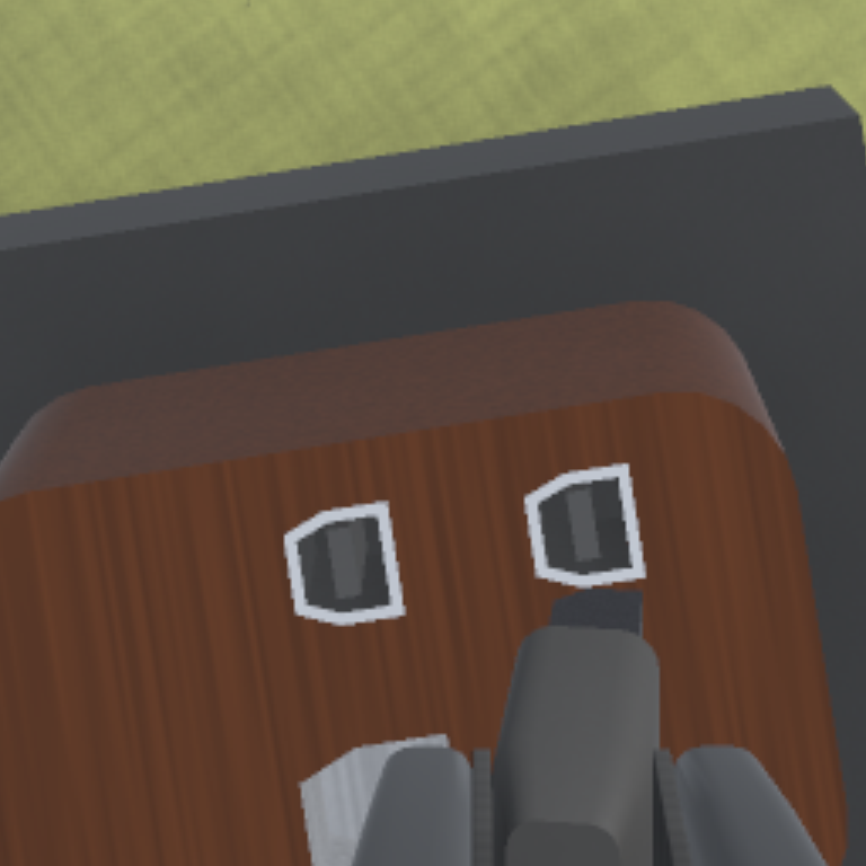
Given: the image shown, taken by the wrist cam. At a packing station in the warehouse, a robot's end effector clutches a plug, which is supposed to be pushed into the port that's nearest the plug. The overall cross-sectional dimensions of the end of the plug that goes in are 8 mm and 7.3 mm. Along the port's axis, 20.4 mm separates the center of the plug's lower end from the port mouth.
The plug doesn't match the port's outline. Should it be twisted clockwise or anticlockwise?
anticlockwise
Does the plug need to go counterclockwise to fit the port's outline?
Yes
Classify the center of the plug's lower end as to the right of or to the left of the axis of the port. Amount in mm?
0.0 mm
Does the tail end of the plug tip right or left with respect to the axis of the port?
left
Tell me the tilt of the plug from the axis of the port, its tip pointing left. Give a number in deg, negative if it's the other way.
-7
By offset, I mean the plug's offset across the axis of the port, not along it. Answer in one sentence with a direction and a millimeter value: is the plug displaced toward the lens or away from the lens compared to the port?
It is displaced 0.6 mm away from the lens.
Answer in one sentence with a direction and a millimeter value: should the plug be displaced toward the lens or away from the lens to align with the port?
It should be displaced 0.6 mm toward the lens.
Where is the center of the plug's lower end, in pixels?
[598, 635]
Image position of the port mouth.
[583, 528]
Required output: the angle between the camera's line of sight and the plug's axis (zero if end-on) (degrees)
26 deg
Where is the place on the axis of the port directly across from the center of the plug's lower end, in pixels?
[597, 628]
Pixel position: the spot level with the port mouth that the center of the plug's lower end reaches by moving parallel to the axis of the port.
[584, 535]
